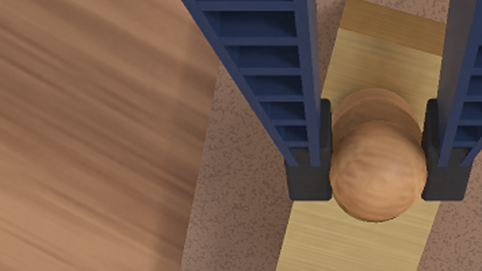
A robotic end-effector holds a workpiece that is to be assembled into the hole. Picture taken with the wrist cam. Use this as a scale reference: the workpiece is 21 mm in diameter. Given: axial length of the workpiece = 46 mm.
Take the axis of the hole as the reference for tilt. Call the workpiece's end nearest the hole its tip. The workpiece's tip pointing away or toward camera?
away
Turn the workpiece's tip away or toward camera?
toward
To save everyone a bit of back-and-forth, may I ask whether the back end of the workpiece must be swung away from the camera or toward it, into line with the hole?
Away
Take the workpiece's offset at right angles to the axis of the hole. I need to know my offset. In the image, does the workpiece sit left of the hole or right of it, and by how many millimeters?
Left of it, 1 mm
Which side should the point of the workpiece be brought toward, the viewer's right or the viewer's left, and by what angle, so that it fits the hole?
The viewer's right, 2.6°
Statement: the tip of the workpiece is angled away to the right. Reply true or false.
false
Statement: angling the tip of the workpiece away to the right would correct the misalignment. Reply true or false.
true
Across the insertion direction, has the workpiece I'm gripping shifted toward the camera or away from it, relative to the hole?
It has shifted toward the camera.
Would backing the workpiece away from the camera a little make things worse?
No
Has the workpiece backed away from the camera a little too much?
No
